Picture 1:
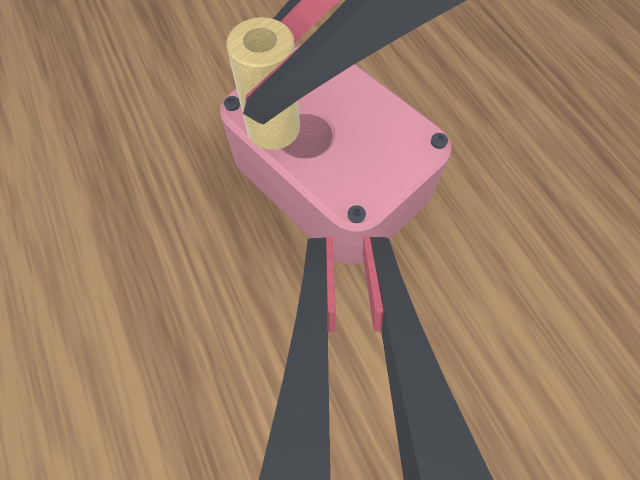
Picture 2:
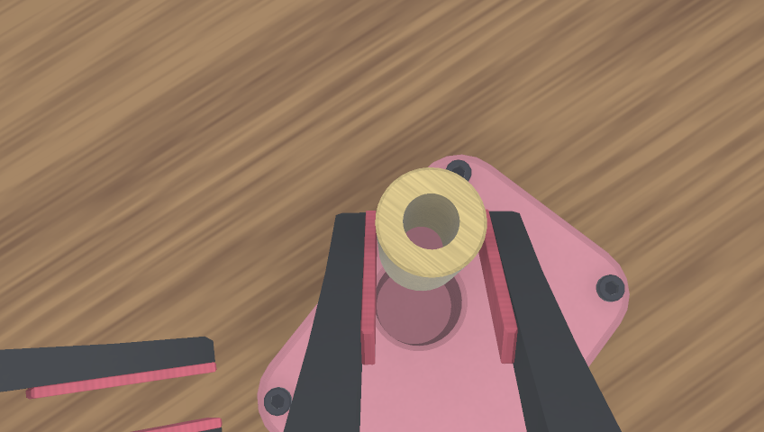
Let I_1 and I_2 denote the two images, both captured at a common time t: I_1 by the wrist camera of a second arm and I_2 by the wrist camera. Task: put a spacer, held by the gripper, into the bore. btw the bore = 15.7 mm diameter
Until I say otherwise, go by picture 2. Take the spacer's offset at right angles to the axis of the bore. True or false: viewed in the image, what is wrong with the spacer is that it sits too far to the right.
True
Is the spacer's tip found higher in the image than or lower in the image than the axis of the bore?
higher
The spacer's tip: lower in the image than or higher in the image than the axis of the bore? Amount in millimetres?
higher, 9.5 mm
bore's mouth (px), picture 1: (305, 133)
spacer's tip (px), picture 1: (273, 127)
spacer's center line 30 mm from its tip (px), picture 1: (260, 43)
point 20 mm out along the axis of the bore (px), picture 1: (302, 82)
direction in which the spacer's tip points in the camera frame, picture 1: [0.00, 0.41, 0.91]
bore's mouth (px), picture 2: (418, 301)
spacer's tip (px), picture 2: (421, 248)
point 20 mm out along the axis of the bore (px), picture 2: (423, 295)
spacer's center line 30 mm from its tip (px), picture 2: (430, 222)
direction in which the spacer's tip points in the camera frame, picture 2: [0.01, 0.16, 0.99]
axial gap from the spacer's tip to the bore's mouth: 0.2 mm
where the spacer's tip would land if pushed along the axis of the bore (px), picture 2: (421, 248)
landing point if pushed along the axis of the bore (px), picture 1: (273, 128)
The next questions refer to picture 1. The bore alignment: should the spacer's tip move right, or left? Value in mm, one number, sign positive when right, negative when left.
+9.0
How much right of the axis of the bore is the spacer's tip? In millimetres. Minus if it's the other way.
-9.0
